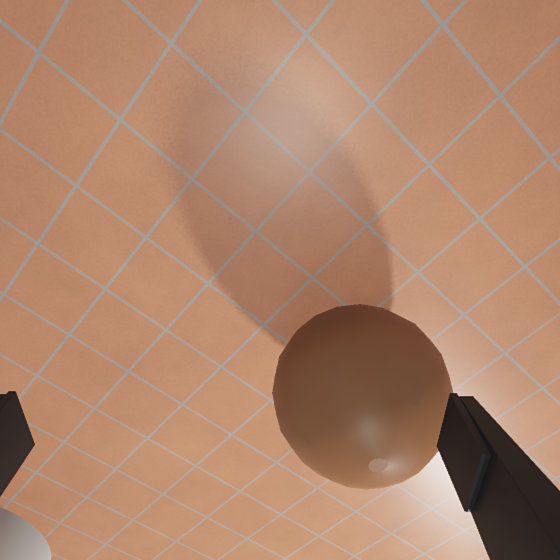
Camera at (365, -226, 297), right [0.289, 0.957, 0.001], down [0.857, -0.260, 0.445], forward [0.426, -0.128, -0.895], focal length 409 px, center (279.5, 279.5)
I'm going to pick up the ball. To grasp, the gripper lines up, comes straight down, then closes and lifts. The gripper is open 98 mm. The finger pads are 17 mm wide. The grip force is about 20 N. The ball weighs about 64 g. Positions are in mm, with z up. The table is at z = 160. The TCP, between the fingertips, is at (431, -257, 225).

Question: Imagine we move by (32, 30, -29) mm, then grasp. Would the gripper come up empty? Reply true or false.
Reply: false

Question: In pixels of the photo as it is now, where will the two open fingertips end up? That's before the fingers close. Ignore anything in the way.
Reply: (211, 400) and (514, 402)

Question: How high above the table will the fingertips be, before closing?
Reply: 36 mm

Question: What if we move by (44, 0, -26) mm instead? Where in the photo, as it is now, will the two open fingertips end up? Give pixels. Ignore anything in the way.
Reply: (141, 451) and (429, 452)

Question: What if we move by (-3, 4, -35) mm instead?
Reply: (96, 323) and (413, 324)

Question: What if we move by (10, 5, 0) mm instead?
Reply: (66, 443) and (466, 444)

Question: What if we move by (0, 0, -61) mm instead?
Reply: (118, 294) and (383, 295)

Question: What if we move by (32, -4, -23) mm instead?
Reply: (109, 437) and (414, 438)
